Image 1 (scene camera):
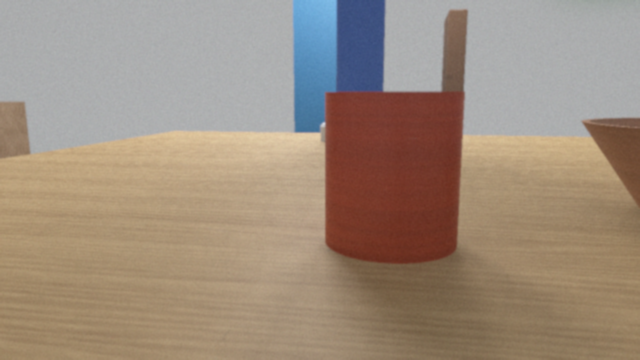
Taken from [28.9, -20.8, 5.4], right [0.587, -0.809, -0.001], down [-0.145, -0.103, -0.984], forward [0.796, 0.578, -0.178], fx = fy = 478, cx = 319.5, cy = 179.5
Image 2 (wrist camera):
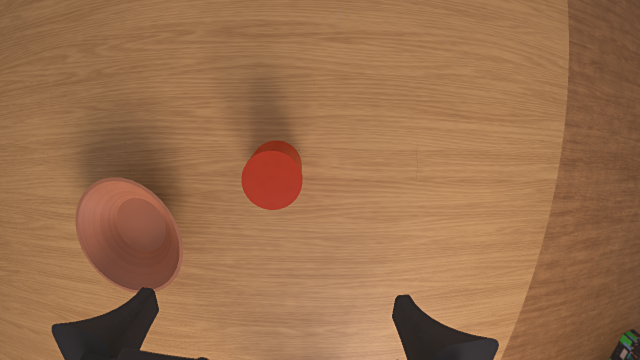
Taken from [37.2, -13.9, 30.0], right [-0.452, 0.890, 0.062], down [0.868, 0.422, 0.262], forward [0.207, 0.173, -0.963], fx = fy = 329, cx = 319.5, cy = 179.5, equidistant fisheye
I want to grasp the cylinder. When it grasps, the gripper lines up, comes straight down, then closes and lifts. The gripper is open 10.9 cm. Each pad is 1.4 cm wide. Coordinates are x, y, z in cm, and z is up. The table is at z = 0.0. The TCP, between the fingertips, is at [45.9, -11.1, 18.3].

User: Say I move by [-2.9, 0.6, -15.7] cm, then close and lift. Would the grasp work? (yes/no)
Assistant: yes

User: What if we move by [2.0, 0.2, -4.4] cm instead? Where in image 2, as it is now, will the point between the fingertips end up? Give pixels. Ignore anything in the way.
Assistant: [267, 289]

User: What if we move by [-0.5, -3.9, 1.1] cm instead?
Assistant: [186, 279]

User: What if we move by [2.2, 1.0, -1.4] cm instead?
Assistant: [274, 329]

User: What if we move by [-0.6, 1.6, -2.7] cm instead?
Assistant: [308, 280]

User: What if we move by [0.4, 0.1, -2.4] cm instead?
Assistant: [273, 288]

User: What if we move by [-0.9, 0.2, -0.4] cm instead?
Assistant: [285, 290]

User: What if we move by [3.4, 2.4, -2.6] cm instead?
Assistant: [291, 337]
